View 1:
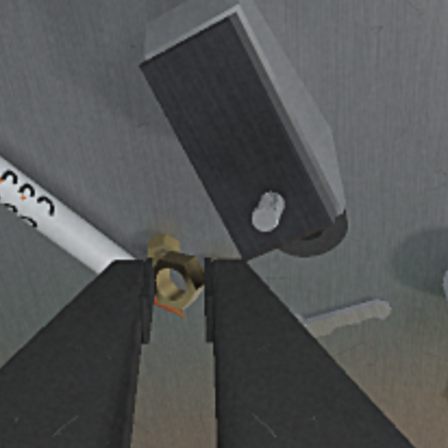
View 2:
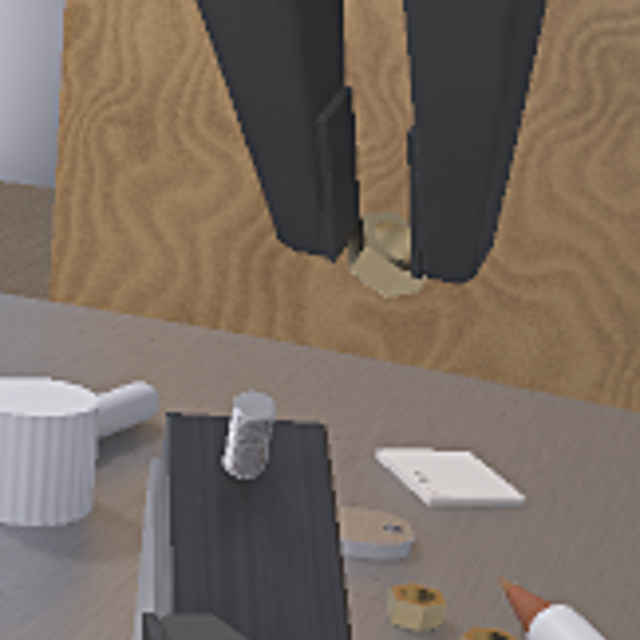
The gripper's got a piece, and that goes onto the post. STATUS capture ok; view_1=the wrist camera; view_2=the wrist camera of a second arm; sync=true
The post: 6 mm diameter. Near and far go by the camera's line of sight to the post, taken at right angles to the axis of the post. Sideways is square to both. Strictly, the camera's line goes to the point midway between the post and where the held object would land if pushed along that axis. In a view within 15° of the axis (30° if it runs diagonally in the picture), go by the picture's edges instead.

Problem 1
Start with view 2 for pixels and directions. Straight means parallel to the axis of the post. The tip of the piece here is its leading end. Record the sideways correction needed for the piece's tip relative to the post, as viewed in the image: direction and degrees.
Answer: Right, 16°
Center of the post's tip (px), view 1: x=264, y=219
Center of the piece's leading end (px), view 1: x=183, y=275
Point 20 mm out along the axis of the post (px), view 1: x=250, y=251
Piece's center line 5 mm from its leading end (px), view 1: x=171, y=284
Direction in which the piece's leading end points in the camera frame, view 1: [0.48, -0.35, 0.80]
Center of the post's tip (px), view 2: x=255, y=404
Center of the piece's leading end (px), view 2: x=380, y=268
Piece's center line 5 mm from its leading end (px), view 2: x=398, y=241
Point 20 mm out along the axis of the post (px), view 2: x=276, y=291
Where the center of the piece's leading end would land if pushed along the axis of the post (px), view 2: x=343, y=425
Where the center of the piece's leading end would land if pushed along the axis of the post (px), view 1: x=211, y=229

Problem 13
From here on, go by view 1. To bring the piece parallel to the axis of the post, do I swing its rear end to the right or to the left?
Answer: Right

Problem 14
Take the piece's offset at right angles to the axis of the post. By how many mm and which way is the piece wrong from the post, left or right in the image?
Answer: 9.4 mm left

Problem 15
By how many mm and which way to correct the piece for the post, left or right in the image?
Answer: 9.4 mm right
